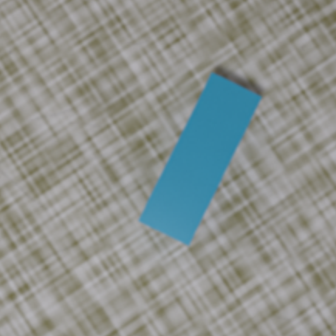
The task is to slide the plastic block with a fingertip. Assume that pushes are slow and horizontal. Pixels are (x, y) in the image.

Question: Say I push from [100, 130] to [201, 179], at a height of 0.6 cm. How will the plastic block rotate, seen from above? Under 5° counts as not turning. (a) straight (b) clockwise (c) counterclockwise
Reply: c
